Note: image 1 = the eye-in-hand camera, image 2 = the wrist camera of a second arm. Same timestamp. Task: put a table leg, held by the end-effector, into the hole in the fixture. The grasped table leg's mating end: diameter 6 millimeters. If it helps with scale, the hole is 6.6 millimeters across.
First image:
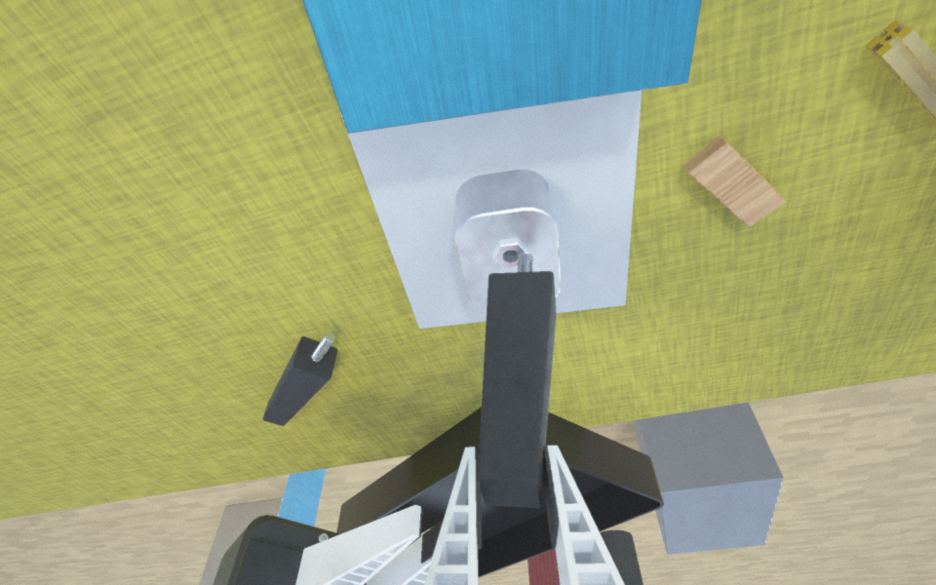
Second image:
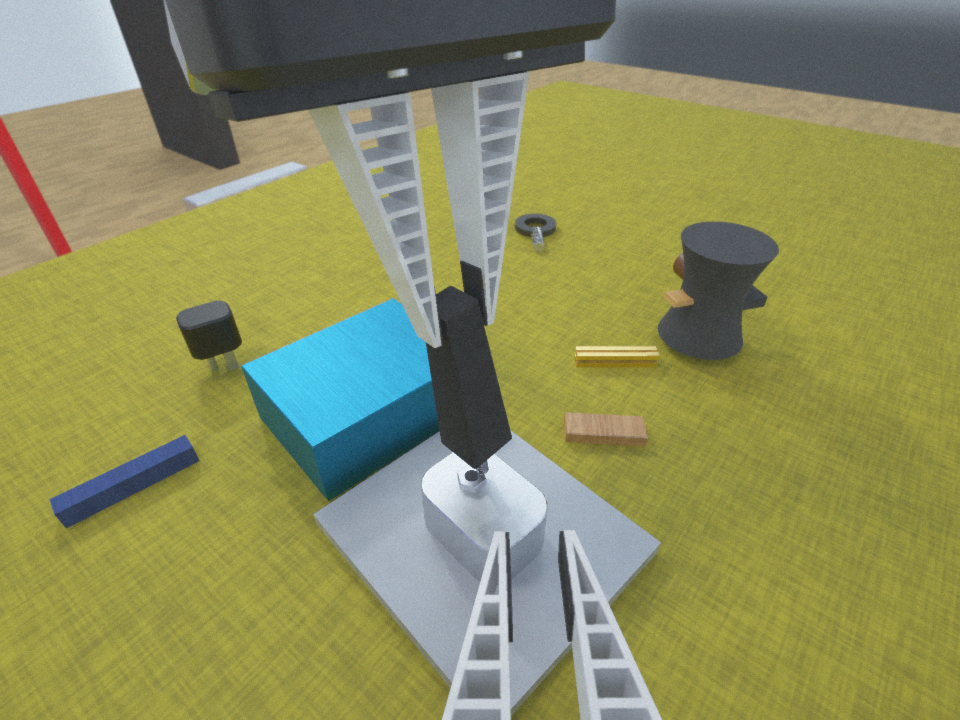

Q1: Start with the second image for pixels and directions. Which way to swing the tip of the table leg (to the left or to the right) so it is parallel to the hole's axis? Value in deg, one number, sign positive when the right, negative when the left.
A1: -7
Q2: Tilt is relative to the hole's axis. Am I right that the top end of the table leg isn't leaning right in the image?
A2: Yes
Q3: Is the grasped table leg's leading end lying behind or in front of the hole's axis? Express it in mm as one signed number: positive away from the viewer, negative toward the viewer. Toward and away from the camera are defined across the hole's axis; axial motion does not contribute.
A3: +3.1
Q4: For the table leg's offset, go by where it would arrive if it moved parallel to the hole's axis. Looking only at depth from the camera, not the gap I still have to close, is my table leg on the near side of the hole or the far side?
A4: It's on the far side.
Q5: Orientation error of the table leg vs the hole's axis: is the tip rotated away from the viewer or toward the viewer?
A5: away
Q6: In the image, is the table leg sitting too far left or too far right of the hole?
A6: Right
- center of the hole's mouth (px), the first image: (510, 256)
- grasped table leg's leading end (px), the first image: (525, 257)
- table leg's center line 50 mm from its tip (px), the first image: (518, 357)
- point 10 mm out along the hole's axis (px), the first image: (512, 273)
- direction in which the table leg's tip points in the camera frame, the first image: [0.14, -0.69, 0.71]
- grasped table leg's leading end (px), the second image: (482, 469)
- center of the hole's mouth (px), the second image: (471, 475)
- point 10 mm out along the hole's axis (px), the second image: (471, 461)
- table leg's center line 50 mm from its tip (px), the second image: (467, 393)
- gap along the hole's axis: 0.5 mm
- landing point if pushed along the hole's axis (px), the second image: (482, 470)
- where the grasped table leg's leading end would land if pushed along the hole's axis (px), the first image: (525, 256)
